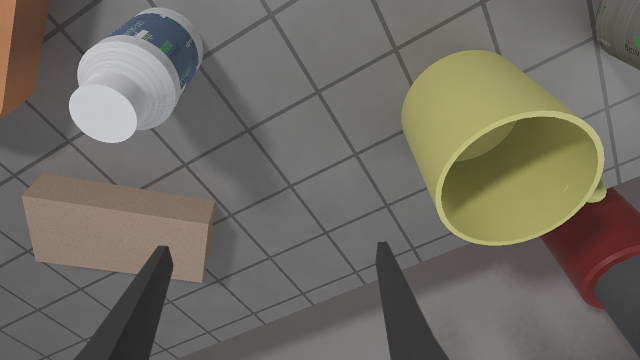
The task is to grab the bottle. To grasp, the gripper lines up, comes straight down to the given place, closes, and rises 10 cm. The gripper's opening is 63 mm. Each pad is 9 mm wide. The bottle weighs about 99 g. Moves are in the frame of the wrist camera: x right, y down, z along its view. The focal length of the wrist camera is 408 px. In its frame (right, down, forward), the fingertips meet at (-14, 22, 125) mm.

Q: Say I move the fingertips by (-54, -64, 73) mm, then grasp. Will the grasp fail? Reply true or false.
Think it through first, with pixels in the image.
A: Open fingertips: (113, 95) and (244, 94)
Their height above the table: 75 mm
Way in: a finger hits the bottle at (96, 123).
Answer: true

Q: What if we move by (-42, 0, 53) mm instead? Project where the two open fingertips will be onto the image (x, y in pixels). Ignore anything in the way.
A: (118, 232) and (264, 230)

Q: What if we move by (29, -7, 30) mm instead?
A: (276, 222) and (441, 219)

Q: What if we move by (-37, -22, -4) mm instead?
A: (40, 183) and (256, 180)
